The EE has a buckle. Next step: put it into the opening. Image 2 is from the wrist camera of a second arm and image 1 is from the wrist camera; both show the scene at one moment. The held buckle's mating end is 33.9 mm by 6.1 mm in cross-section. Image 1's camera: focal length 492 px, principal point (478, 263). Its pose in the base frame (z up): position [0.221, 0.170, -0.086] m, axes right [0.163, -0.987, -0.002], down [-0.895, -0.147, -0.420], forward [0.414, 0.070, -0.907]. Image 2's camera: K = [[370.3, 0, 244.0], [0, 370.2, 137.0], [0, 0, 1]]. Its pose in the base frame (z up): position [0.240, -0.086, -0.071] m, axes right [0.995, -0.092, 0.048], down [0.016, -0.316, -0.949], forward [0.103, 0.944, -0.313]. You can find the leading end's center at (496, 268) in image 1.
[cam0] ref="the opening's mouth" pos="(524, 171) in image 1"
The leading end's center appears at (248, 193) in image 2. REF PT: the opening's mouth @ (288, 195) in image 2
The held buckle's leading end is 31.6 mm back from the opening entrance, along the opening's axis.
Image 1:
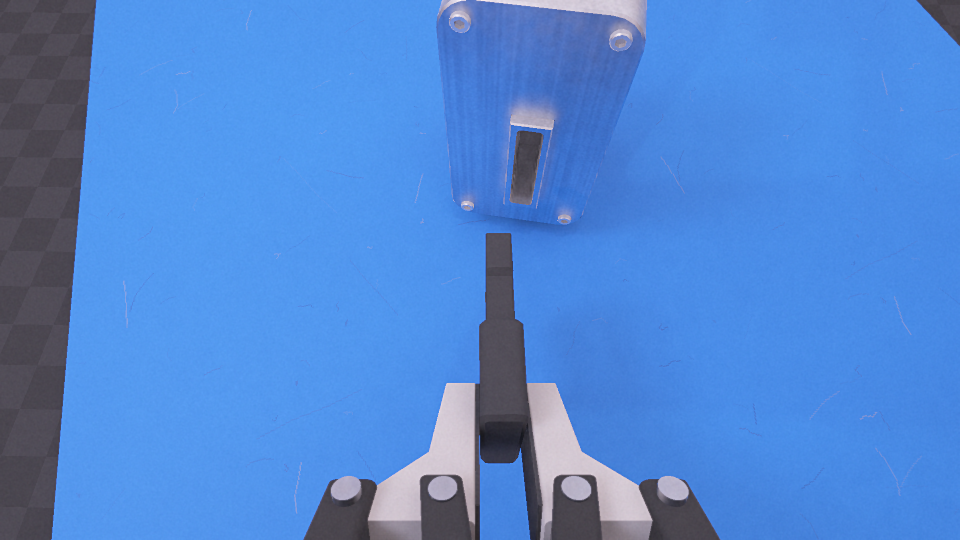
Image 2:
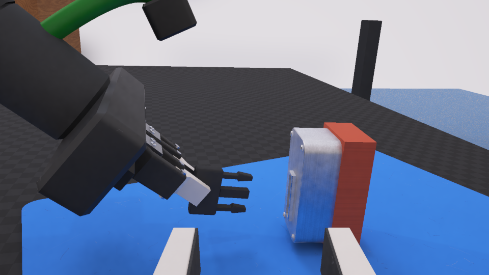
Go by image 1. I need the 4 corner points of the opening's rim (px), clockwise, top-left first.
(516, 129), (544, 133), (531, 205), (509, 202)

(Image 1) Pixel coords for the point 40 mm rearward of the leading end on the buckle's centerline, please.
(500, 424)

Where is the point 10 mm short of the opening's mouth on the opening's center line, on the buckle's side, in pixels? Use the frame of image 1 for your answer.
(520, 201)

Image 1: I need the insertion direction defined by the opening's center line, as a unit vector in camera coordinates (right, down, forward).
[0.16, -0.90, 0.41]

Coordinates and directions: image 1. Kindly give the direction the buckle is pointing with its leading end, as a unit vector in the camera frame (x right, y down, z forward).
[0.00, -0.84, 0.55]

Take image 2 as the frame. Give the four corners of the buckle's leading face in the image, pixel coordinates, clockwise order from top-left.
(250, 173), (253, 176), (245, 212), (243, 208)

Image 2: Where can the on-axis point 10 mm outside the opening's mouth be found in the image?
(276, 195)

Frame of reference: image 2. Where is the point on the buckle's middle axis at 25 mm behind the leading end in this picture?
(217, 191)

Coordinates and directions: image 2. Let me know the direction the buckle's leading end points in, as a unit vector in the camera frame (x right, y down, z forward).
[0.95, 0.11, 0.30]

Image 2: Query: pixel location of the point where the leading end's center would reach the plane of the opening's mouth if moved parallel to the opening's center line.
(287, 193)

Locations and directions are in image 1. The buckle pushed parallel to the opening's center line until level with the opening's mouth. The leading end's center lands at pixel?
(513, 169)

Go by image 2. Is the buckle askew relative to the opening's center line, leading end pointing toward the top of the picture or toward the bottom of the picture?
Down

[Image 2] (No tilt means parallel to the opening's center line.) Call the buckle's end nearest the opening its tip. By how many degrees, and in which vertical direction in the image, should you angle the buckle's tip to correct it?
3° up

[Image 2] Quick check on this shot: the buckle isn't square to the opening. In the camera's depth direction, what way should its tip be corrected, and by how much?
Toward the camera, 12°

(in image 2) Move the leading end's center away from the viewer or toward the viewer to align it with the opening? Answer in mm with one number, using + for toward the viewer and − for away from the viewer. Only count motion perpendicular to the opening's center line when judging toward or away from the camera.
2.8

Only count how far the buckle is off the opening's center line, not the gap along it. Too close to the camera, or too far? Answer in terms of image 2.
Too far.
